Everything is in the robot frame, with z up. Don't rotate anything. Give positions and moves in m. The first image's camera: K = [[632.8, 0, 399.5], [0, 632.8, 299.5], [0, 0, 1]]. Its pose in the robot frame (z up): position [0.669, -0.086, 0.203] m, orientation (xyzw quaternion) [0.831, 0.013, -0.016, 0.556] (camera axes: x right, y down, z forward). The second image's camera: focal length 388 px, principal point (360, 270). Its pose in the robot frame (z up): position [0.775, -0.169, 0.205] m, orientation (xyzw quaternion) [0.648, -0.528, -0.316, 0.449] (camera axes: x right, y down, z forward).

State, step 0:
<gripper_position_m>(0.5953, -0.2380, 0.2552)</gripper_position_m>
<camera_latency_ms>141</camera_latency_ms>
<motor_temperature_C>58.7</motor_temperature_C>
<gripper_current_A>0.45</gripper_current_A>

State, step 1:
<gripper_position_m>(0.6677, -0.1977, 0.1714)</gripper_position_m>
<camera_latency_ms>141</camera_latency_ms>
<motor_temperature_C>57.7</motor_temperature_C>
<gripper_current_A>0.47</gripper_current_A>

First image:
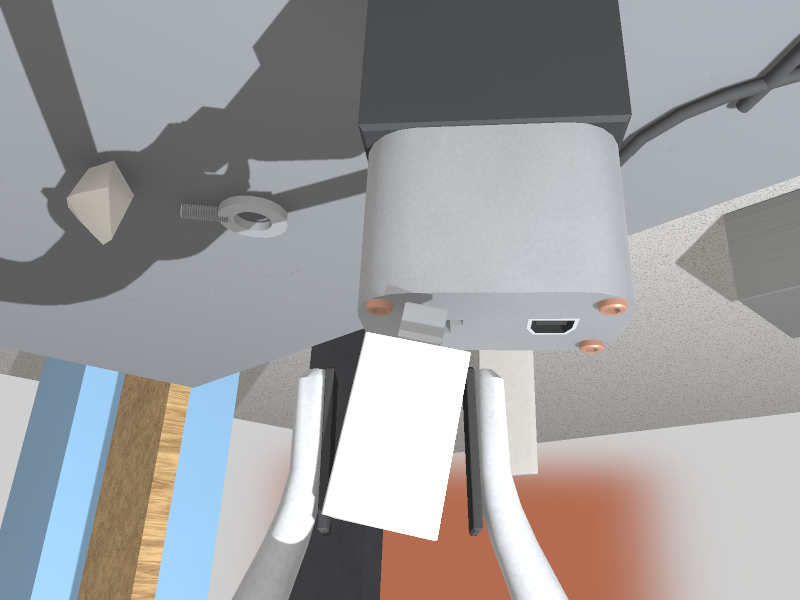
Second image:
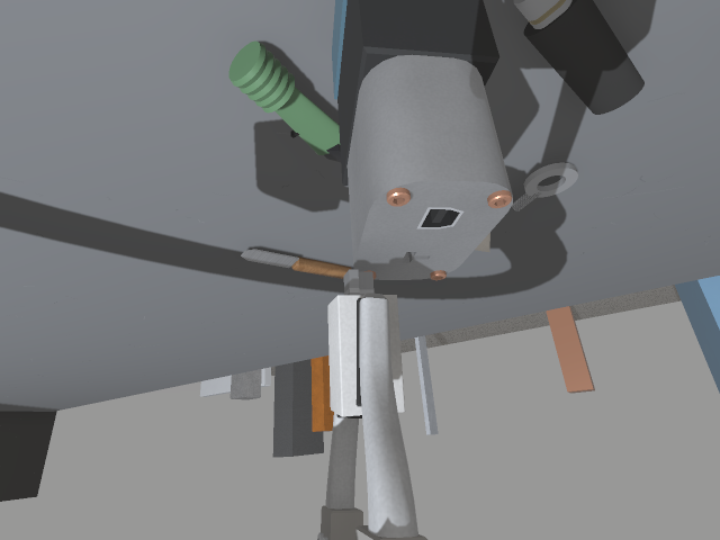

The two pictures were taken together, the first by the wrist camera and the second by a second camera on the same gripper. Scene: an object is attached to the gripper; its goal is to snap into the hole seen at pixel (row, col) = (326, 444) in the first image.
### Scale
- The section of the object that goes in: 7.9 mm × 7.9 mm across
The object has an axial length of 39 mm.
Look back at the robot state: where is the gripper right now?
(0.6677, -0.1977, 0.1714)
